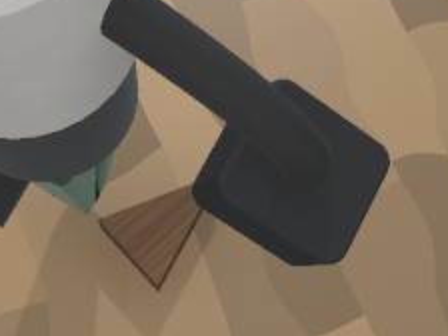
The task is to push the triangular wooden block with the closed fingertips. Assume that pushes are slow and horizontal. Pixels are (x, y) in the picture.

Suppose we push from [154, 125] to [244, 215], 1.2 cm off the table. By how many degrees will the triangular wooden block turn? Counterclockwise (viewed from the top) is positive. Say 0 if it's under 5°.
-41
